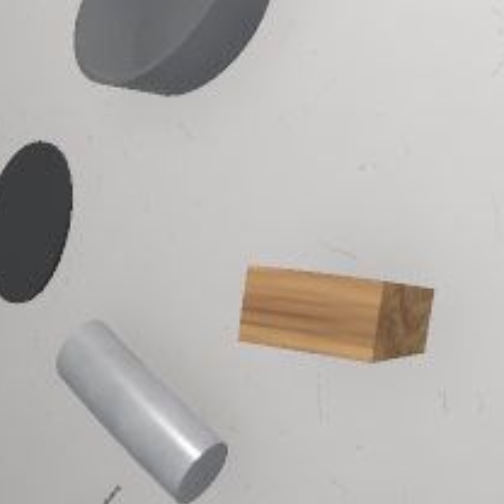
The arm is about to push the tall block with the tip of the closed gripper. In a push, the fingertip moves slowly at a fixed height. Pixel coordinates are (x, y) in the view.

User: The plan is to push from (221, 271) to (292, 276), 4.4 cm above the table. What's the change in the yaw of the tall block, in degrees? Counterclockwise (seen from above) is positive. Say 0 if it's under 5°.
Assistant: -11
